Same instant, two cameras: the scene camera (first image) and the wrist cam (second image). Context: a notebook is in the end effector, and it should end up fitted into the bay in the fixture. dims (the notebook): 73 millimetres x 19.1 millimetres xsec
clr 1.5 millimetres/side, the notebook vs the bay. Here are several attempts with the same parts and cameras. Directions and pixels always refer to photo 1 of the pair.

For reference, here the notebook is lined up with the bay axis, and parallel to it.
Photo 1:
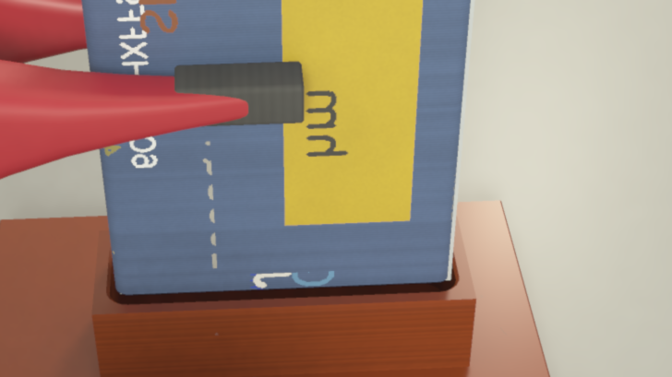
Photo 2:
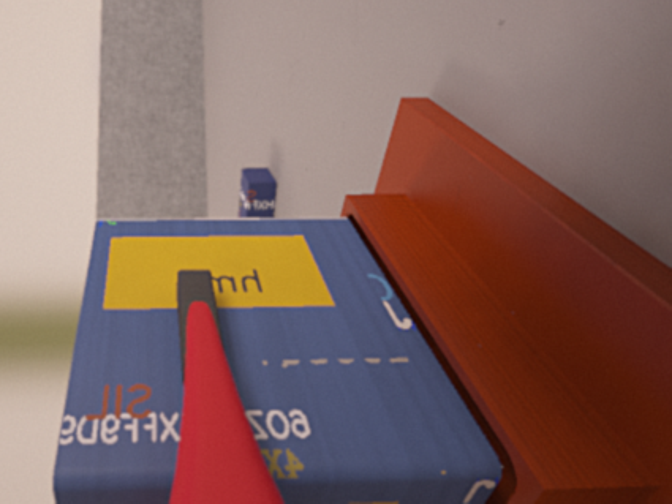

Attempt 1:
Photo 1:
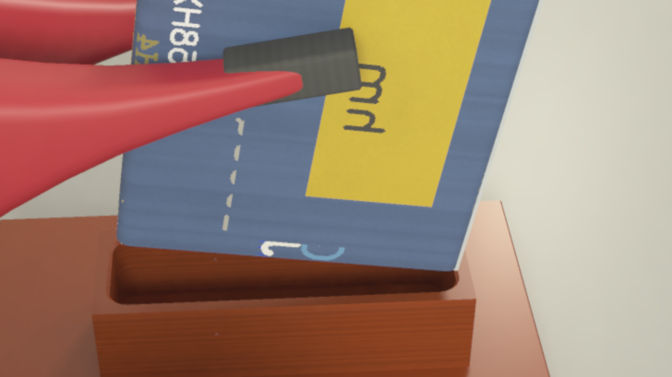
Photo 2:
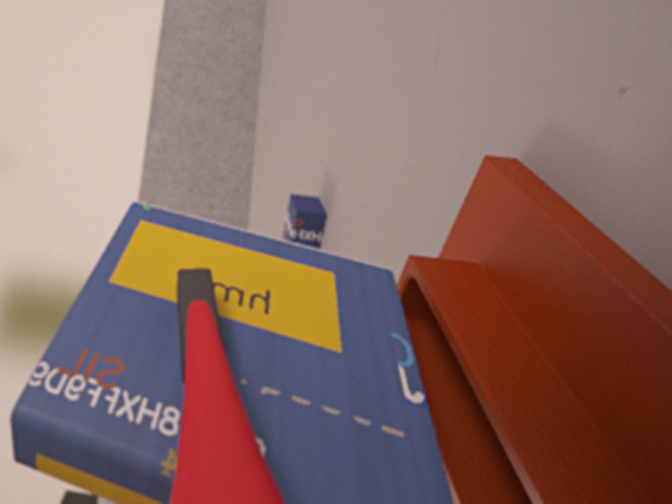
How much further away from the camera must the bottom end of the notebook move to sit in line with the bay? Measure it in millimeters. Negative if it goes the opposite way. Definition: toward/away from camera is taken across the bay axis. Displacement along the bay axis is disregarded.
+3.1
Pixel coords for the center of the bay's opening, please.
x=282, y=263

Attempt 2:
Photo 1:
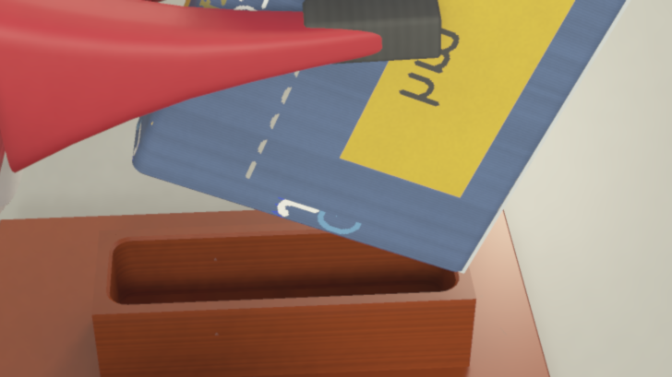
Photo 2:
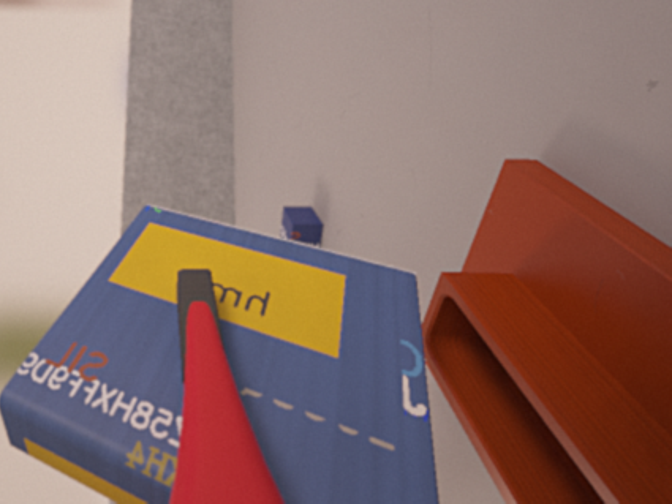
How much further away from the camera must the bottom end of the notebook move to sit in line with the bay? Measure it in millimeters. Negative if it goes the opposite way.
+7.4
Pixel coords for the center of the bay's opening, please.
x=282, y=263

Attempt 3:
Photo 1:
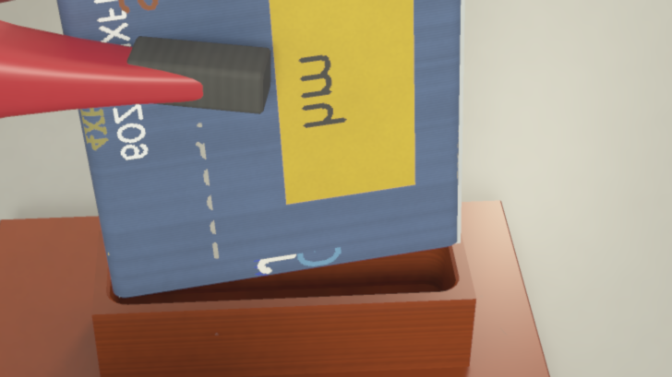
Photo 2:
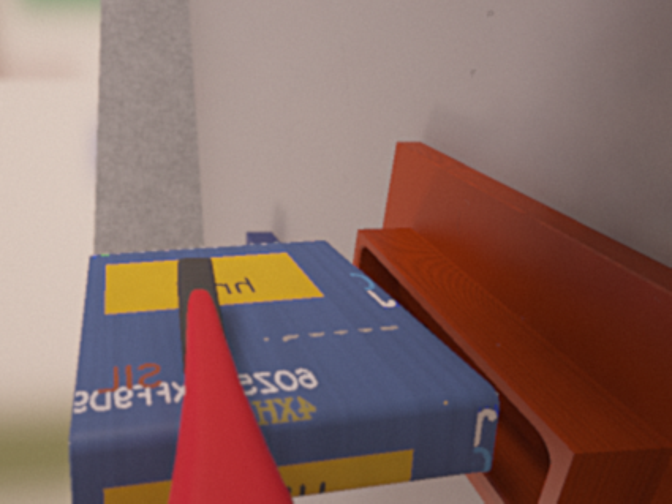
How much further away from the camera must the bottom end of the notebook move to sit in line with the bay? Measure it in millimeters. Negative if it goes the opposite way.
+8.6
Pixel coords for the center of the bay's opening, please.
x=282, y=263
